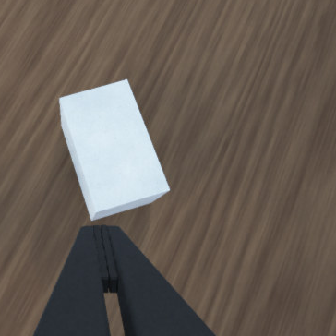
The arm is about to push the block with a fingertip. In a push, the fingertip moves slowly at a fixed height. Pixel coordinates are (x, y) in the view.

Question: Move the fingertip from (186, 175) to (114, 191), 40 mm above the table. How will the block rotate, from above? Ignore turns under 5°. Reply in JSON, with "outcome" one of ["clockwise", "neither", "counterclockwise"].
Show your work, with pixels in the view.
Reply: In the view, it goes mostly left.
The center of mass is at (108, 153). Projected to the push's height, it's at (110, 148).
The push's line passes below the center of mass.
Pushing left, below the center of mass, turns it clockwise.
Answer: {"outcome": "clockwise"}
